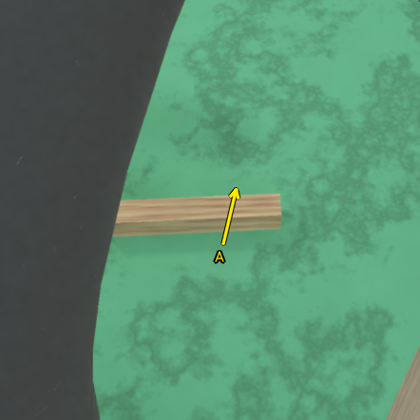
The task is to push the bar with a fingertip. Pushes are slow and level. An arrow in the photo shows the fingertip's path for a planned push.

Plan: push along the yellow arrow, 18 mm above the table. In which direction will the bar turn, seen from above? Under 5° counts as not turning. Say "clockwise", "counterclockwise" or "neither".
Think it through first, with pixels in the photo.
The push goes from [223, 243] to [236, 189].
In the photo, it goes mostly up.
The center of mass is at [193, 215].
The push's line passes right of the center of mass.
Pushing up, right of the center of mass, turns it counterclockwise.
Answer: counterclockwise
